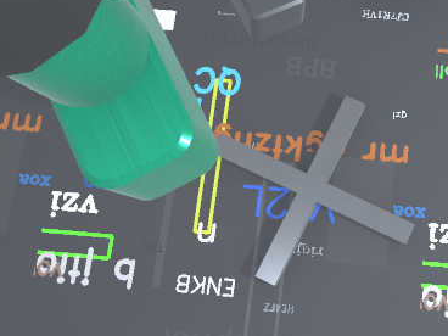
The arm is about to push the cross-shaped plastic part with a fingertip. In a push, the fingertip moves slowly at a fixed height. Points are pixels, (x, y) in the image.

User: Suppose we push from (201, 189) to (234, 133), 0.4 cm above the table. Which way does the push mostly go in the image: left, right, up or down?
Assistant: up

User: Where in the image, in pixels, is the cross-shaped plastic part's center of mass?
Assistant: (312, 188)

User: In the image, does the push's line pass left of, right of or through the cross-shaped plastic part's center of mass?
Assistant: Left of it

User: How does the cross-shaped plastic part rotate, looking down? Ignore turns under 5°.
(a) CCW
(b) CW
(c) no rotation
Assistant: b
